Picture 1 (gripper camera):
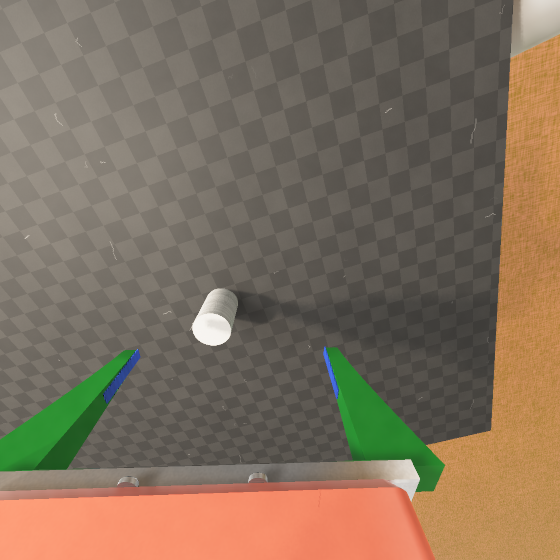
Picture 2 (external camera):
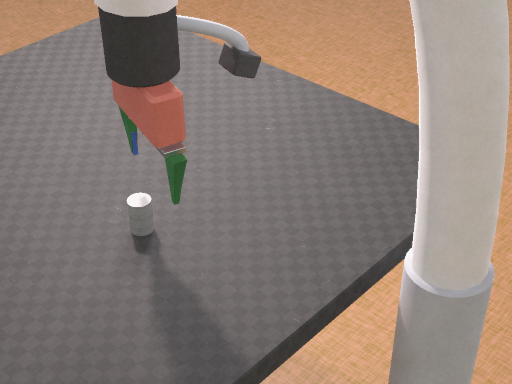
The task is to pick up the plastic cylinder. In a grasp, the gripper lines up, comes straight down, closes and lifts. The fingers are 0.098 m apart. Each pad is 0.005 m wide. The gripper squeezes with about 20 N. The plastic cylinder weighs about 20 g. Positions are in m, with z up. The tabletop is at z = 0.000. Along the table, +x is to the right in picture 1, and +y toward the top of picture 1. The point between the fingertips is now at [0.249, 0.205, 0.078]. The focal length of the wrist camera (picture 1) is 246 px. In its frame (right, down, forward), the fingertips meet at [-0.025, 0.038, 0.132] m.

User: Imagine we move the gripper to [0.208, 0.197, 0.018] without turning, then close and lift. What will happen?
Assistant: It's held firmly, and lifts cleanly.
